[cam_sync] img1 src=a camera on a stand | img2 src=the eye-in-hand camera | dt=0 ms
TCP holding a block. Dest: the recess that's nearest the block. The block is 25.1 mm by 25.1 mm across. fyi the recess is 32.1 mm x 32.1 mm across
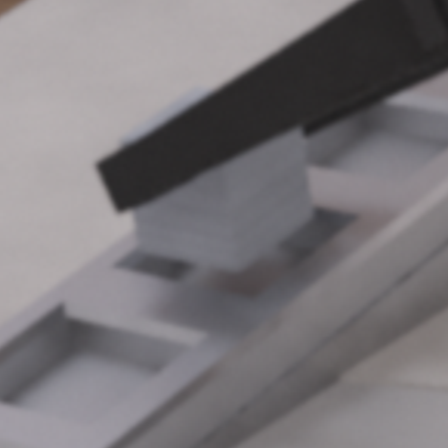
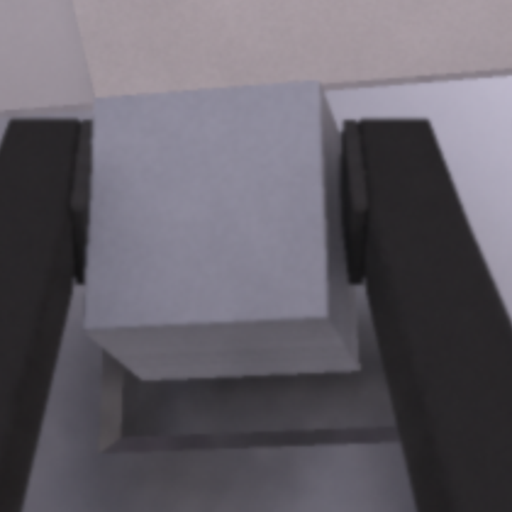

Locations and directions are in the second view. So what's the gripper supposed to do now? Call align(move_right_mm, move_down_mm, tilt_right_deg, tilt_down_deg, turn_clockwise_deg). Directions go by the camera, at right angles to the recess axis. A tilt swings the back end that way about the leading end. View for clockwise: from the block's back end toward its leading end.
align(0.1, 2.0, 0, 0, 0)
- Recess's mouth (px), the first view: (235, 240)
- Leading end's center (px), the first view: (226, 234)
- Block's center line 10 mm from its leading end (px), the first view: (219, 188)
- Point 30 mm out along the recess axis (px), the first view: (212, 103)
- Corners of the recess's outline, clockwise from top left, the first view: (123, 263), (220, 193), (348, 217), (252, 291)
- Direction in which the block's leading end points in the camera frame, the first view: [0.16, 0.83, 0.53]
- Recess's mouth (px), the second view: (251, 284)
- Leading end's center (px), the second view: (248, 265)
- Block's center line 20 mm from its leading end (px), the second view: (213, 214)
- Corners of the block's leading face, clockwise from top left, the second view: (148, 170), (348, 156), (359, 371), (143, 380)
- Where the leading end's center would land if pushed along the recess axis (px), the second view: (250, 268)
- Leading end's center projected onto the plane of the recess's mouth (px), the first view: (227, 239)

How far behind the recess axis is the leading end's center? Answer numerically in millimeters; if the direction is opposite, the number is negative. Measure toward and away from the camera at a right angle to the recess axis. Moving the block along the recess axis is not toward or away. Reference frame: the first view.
1

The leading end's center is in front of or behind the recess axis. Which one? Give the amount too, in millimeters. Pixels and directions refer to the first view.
Behind, 1 mm
